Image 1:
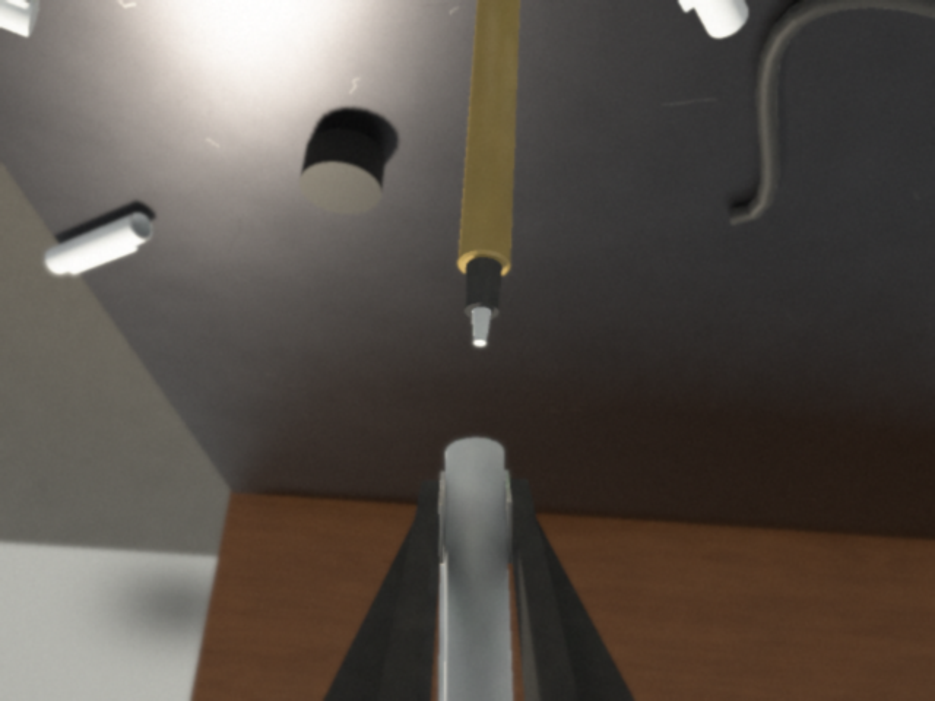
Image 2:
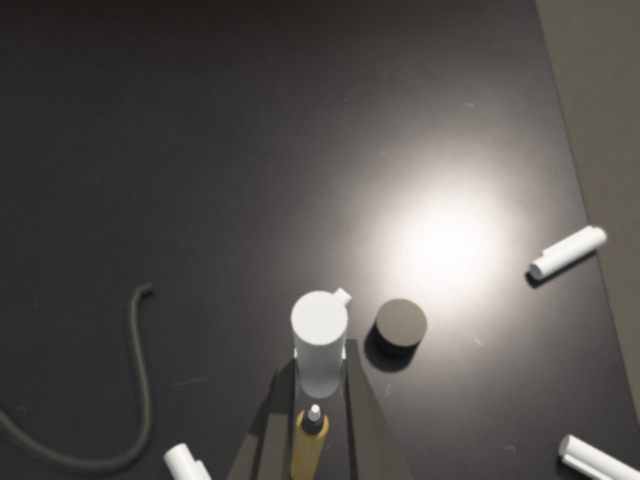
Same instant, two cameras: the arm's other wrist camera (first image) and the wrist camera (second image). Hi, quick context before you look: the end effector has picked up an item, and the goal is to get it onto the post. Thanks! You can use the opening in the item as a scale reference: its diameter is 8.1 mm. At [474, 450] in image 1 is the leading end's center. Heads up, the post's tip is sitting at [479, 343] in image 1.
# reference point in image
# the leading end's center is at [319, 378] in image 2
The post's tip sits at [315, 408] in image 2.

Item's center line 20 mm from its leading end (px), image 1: [476, 557]
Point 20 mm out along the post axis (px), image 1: [474, 441]
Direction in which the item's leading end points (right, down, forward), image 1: [-0.01, -0.84, 0.55]
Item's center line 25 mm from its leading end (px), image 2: [319, 353]
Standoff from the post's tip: 21 mm
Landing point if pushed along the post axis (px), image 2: [315, 401]
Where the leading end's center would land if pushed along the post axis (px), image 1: [480, 348]
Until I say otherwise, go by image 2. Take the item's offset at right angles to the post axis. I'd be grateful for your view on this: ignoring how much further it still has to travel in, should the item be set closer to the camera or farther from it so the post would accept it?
closer
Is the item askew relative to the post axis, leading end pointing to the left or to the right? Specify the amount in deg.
2.5° right
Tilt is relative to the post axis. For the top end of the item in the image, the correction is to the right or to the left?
right
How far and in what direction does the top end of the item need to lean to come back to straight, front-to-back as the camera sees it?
6.6° away from the camera
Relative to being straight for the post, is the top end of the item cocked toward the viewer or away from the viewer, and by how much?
Toward the viewer, 6.6°
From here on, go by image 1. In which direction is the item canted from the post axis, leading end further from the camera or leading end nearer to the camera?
Further
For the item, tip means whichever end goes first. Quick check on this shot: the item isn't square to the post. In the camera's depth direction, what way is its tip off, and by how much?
Away from the camera, 6.1°
